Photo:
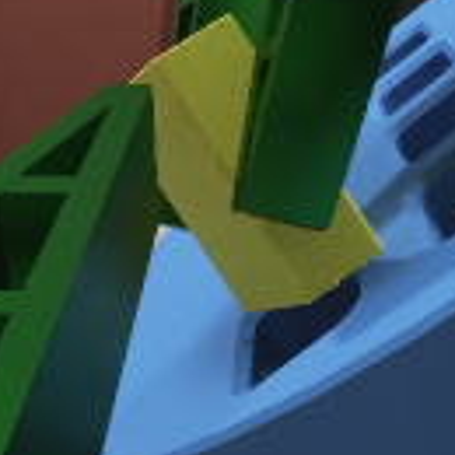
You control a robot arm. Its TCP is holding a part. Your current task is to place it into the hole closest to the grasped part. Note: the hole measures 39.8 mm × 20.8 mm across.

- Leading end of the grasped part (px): (310, 283)
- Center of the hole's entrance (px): (294, 310)
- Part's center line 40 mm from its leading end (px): (169, 69)
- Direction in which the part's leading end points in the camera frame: [0.55, 0.84, 0.05]
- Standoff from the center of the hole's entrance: 0.002 m
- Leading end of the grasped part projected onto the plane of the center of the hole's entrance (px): (317, 292)
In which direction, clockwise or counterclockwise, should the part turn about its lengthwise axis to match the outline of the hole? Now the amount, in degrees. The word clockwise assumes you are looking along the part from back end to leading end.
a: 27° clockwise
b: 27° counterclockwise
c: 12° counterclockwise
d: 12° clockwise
a
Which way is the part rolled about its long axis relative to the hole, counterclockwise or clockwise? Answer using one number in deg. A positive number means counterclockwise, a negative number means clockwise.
27
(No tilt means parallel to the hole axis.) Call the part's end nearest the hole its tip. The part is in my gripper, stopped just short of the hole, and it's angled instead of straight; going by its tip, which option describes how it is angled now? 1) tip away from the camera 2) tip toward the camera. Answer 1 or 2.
2
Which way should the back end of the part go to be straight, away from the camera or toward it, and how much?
Toward the camera, 5 degrees.
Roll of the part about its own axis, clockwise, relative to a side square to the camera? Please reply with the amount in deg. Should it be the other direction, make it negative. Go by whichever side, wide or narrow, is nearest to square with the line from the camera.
-18
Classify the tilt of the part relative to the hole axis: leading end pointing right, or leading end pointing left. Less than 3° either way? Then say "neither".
Left
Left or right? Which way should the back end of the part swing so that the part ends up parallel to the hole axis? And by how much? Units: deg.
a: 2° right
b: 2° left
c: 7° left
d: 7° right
c
